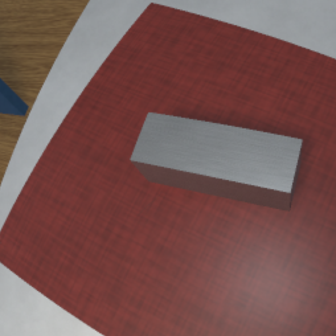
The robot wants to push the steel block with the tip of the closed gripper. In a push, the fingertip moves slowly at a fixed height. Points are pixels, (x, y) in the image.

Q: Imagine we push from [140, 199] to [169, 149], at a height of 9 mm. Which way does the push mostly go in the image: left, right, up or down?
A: up

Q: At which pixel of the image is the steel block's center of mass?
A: [218, 161]

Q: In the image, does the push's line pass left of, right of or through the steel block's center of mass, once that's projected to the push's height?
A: Left of it

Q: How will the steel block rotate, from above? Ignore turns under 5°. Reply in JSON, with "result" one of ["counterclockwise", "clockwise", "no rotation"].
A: {"result": "clockwise"}
